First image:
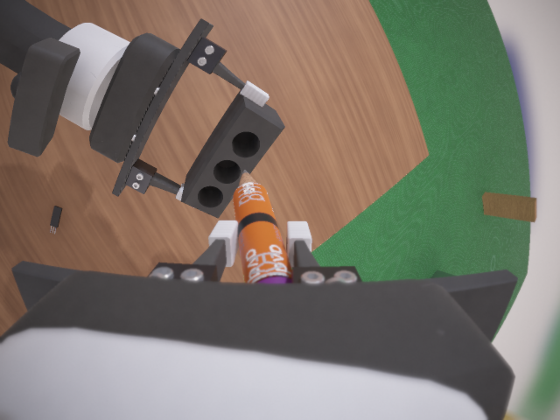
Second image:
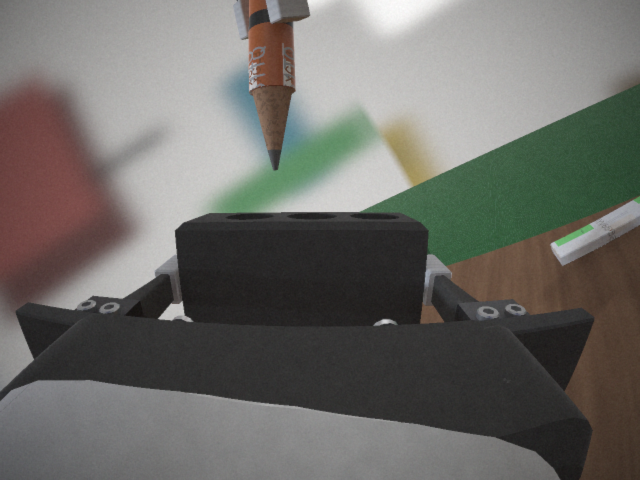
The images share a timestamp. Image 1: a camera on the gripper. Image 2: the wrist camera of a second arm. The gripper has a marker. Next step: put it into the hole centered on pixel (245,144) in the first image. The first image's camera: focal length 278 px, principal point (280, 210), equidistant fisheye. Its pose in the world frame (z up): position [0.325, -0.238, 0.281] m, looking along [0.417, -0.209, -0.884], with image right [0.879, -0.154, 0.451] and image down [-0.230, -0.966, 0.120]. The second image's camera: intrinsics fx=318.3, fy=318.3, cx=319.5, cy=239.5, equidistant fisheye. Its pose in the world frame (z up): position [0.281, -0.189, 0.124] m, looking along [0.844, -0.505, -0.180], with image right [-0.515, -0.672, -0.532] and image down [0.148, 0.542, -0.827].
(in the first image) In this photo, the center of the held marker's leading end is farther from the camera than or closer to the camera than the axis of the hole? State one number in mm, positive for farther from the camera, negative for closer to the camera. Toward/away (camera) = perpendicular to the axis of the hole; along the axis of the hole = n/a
9.0

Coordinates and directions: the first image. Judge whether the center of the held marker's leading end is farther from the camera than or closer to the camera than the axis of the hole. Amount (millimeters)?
farther, 9.0 mm

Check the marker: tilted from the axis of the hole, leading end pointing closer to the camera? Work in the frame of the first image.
no

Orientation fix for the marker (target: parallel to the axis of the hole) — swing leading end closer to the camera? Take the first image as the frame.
yes
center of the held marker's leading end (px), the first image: (244, 171)
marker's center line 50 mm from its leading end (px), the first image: (256, 224)
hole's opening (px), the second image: (250, 216)
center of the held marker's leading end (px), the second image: (275, 170)
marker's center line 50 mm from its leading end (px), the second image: (271, 38)
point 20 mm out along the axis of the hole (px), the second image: (248, 158)
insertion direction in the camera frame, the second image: [0.00, 0.98, 0.20]
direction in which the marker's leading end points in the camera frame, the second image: [0.04, 0.98, 0.19]
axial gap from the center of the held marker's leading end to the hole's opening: 15.8 mm
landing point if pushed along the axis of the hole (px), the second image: (276, 214)
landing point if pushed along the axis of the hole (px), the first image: (242, 158)

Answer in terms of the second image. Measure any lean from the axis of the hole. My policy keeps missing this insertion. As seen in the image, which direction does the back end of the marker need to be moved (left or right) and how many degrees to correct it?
Right, 2.4 degrees
